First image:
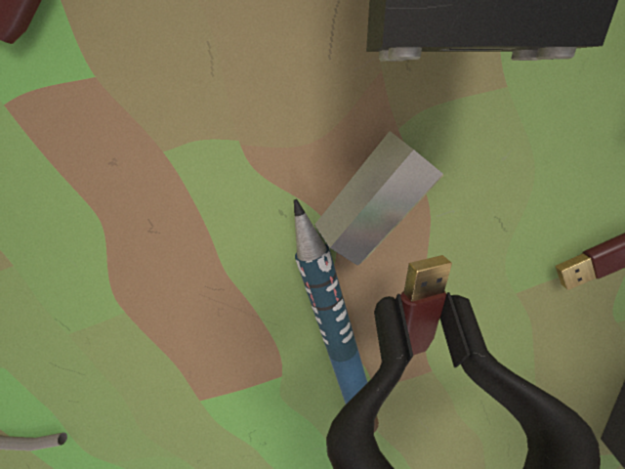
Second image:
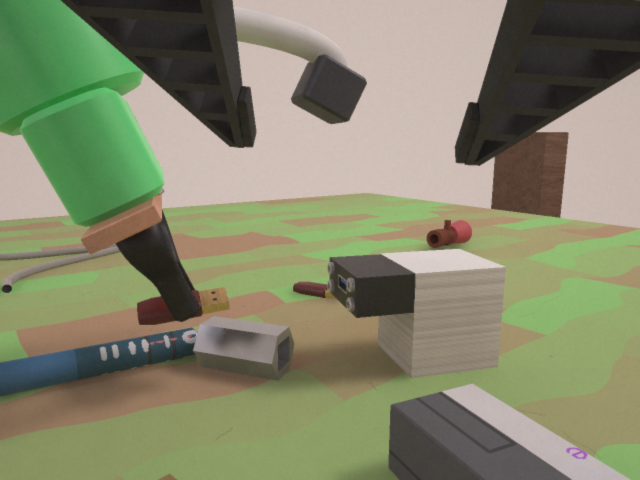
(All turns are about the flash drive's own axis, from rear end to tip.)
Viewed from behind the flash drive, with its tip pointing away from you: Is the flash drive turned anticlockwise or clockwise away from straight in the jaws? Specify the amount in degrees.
clockwise, 17 degrees
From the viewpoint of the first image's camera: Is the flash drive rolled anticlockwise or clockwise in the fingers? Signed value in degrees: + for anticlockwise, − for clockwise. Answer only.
17
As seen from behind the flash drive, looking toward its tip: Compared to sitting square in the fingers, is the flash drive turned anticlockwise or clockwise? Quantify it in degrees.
clockwise, 17 degrees
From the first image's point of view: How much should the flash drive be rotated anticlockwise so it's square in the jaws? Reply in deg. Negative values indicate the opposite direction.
-17
